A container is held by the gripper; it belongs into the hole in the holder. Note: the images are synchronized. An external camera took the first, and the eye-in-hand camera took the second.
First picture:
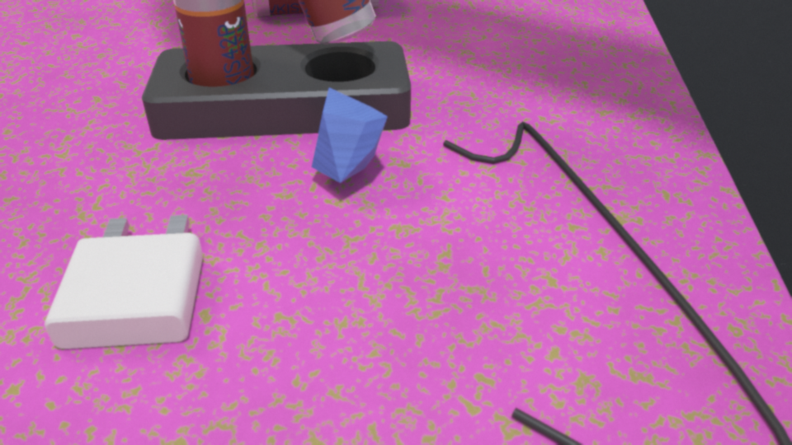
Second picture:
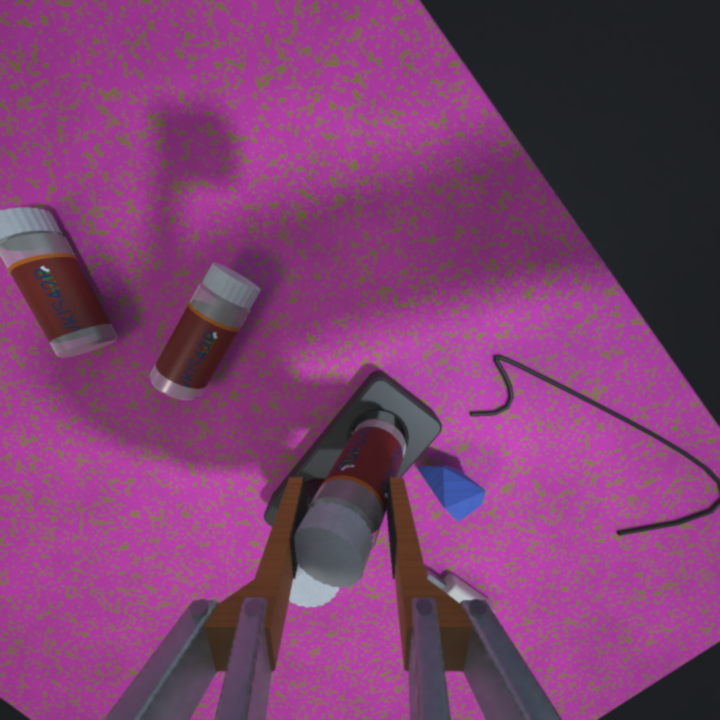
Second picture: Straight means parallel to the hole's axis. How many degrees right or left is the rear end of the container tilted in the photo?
20° left.
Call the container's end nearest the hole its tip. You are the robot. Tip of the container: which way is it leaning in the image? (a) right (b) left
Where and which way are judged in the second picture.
a
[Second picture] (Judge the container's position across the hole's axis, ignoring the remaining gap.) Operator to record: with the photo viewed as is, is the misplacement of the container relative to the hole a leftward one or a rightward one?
Rightward
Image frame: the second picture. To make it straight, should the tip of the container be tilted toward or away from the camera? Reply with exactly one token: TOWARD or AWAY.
AWAY
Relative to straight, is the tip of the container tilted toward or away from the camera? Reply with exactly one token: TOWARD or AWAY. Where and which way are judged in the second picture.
TOWARD
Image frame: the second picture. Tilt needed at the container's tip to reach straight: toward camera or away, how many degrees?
Away, 7°
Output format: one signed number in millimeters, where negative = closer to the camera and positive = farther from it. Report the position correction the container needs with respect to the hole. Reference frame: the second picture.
4.7
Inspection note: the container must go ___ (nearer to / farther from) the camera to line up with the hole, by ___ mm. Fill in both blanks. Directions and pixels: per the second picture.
Farther from, 4.7 mm
